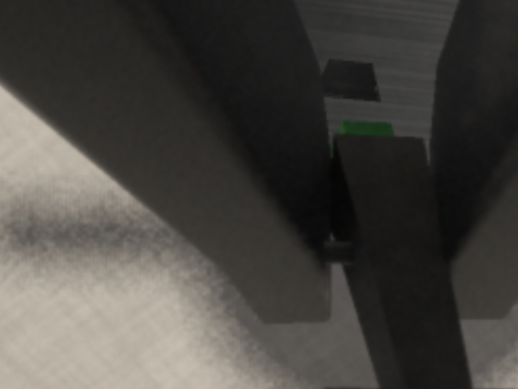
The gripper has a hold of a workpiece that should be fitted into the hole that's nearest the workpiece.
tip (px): x=364, y=138
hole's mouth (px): x=349, y=80
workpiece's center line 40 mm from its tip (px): x=417, y=352
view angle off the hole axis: 11.9 degrees
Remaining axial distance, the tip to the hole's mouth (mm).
Unclear when looking along the axis: roughly 14 to 30 mm. A side view would help.
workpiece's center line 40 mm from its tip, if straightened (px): x=430, y=244
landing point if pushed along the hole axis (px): x=337, y=94
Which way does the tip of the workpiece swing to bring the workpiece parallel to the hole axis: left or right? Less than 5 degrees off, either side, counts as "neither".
neither
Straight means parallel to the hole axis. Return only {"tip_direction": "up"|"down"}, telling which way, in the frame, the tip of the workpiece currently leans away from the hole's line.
{"tip_direction": "up"}
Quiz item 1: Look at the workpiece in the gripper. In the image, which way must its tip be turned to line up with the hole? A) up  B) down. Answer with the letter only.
B
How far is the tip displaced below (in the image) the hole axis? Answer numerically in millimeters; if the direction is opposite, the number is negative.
+2.0
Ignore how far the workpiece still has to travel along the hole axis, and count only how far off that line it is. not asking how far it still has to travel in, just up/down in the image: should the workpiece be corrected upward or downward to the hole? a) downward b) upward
b
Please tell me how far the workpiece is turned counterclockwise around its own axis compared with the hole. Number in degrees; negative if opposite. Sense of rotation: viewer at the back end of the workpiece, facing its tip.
+2.1
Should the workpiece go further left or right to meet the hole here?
right
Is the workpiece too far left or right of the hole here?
left
